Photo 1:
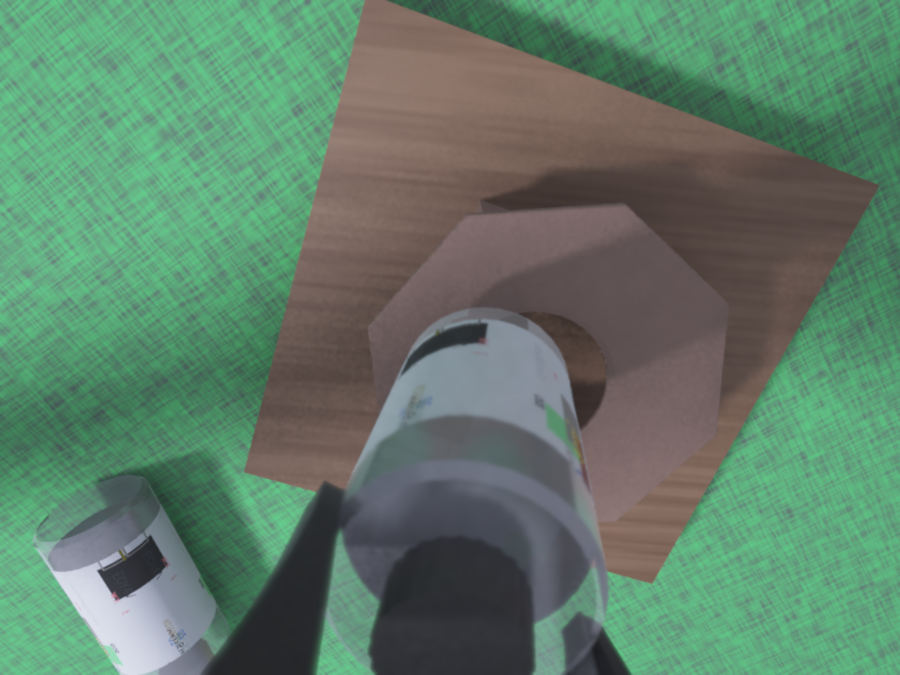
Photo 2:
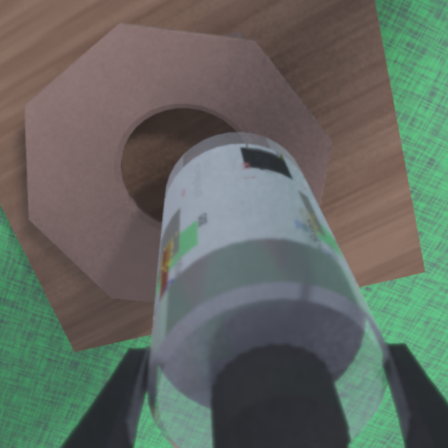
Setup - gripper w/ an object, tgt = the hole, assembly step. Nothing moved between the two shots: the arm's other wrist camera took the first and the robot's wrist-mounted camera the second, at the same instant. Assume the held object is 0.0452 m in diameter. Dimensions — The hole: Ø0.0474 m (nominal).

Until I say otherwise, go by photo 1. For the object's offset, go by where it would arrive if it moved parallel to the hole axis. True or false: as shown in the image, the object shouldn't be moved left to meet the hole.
True
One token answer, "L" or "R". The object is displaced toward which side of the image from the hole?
L
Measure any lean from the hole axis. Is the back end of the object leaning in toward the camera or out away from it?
toward
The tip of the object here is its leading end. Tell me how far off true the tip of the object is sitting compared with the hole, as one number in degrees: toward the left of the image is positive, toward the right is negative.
-5°
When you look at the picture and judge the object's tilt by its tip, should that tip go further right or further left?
The tip should go further left.
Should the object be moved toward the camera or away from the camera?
away from the camera
